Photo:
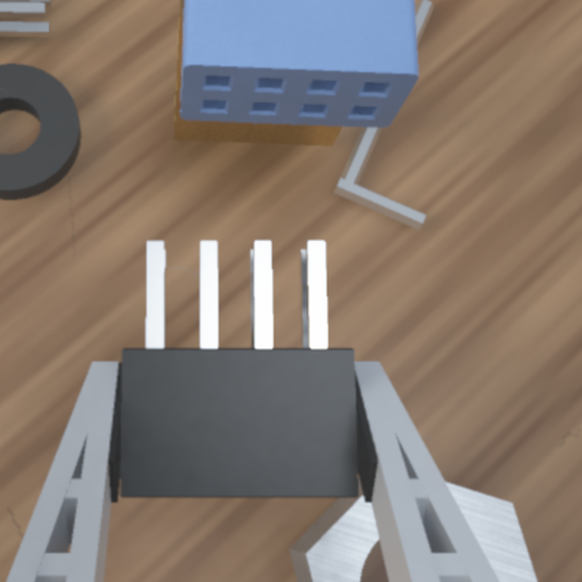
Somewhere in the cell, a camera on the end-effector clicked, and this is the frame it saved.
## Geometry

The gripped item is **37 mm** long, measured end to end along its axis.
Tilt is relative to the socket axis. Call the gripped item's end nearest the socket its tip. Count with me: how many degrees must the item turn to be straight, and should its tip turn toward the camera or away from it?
7 degrees, away from the camera.

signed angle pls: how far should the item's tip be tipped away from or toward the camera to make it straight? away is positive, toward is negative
+7°

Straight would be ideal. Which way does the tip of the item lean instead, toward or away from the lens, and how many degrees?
Toward the lens, 7°

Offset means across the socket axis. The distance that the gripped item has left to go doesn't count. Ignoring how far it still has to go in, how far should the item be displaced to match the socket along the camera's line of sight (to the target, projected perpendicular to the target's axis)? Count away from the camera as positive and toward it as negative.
-5.3 mm

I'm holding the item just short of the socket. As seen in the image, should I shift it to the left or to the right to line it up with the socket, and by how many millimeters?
To the right, 9.1 mm

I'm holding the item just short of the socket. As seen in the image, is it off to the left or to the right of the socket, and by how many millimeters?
To the left, 9.1 mm

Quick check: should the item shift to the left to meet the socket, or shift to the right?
It should shift to the right.
